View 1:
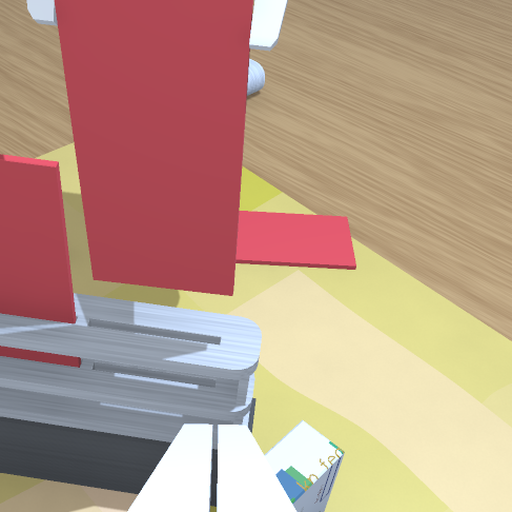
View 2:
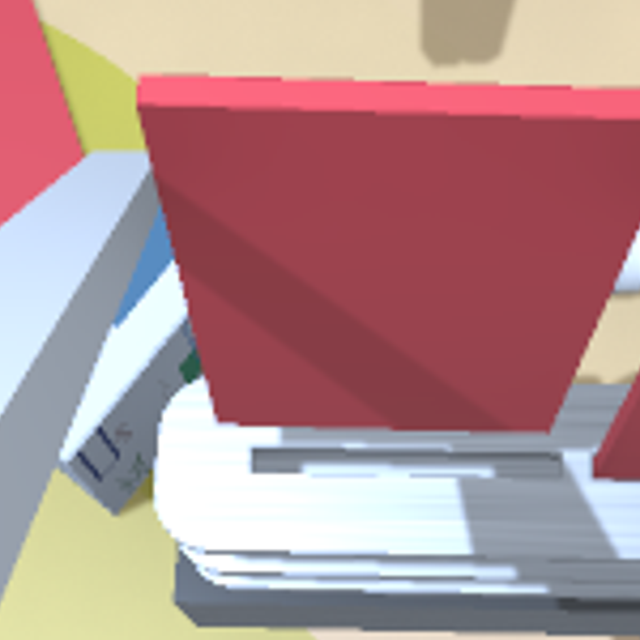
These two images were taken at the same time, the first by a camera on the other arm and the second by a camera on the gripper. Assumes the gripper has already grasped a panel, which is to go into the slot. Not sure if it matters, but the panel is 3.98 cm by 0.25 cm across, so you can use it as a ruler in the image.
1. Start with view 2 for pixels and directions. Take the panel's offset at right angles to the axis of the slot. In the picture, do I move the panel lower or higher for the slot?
Move it lower in the picture.

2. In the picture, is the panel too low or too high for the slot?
It's too high in the picture.

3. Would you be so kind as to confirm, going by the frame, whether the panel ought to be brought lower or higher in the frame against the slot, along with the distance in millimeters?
Lower, 1.1 mm

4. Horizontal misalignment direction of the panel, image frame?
left

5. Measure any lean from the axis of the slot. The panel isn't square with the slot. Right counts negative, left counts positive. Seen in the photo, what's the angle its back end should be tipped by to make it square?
2°

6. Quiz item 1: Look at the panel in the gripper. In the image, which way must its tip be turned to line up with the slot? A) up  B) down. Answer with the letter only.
A

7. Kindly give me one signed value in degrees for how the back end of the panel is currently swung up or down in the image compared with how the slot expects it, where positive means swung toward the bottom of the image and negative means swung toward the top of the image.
-2°

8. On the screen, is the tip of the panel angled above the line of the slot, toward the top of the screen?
No
